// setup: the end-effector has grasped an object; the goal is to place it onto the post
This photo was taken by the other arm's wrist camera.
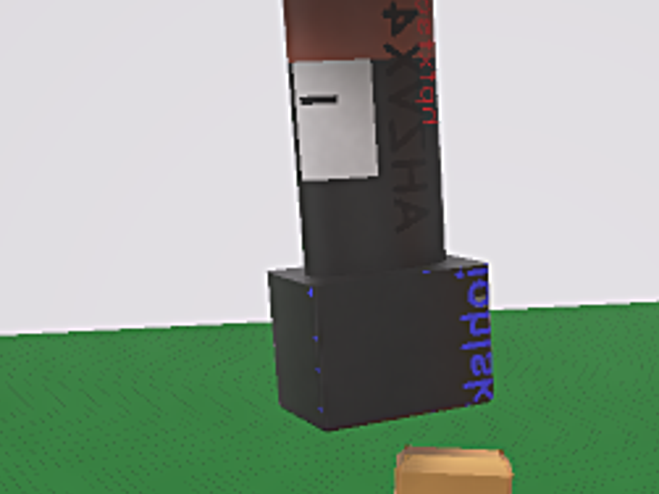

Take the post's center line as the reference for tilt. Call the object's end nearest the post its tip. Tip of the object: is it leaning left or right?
Right.
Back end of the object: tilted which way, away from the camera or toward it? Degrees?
Away from the camera, 2°
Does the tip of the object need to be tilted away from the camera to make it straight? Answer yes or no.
yes
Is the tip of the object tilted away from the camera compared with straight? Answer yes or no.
no
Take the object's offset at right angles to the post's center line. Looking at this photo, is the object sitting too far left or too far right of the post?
It's sitting too far left.
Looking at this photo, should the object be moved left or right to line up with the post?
It should be moved right.
